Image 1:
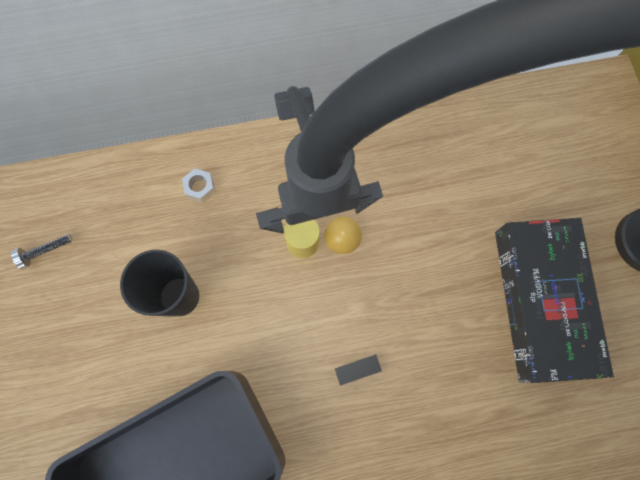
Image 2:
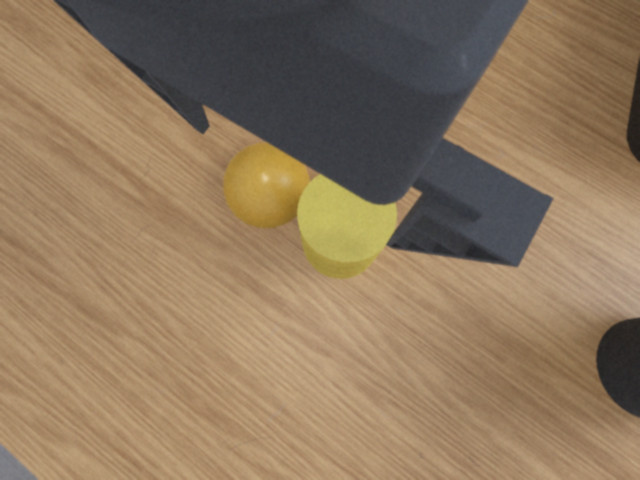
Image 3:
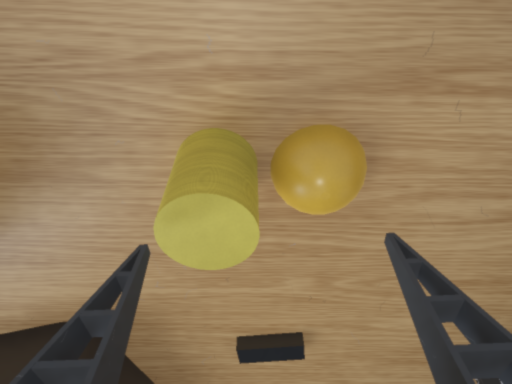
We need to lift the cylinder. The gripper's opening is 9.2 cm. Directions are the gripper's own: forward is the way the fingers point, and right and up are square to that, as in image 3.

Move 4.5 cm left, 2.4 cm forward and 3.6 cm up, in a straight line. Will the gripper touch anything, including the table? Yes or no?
No
